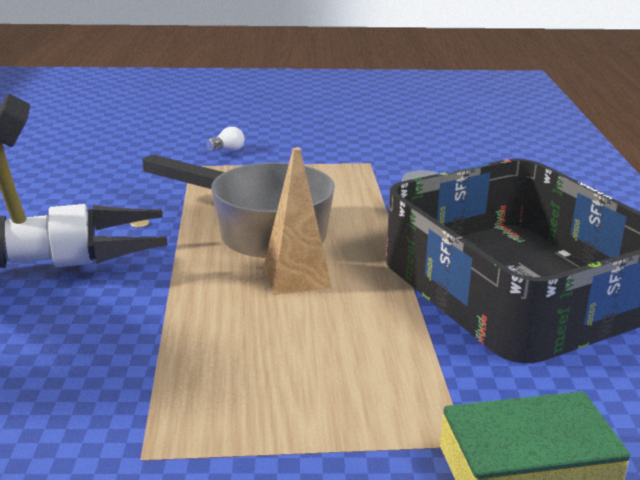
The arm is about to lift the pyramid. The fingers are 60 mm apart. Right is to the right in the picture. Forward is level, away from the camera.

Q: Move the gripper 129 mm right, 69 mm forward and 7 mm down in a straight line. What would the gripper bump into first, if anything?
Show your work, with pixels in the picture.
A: Path of the gripper's tip: [164, 226] to [291, 205]
Height above the table: 36 mm to 29 mm
After 61 mm, a finger hits the pan at [216, 202].
Answer: The pan
